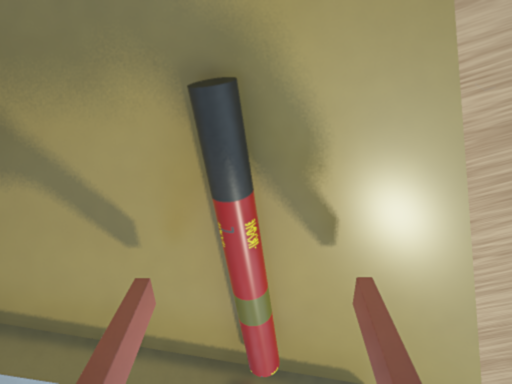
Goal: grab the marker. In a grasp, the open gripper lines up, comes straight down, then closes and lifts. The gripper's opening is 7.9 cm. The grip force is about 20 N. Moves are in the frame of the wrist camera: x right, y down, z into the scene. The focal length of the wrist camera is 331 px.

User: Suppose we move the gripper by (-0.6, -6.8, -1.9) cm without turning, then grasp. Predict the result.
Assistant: It's held firmly, and lifts cleanly.

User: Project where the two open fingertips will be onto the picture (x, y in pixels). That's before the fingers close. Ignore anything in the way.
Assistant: (117, 107) and (353, 102)
